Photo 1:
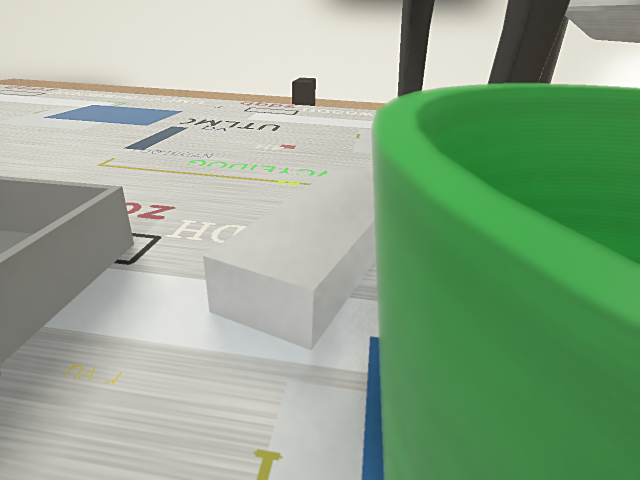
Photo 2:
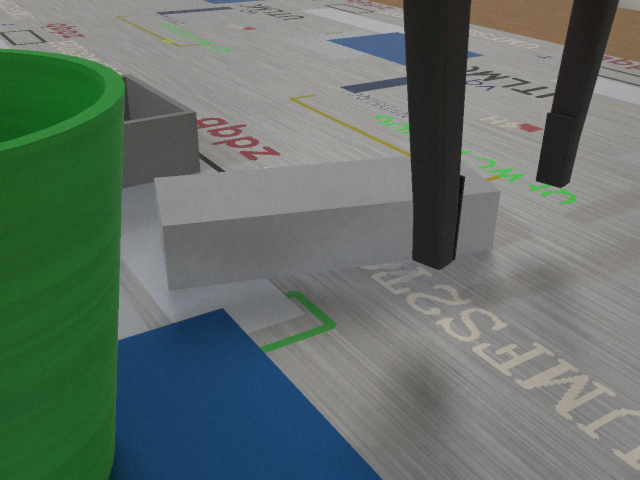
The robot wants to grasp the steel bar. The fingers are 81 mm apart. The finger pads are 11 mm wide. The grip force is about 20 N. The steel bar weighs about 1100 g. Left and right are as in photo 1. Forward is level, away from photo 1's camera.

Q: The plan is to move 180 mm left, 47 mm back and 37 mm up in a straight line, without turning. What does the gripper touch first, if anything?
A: Nothing
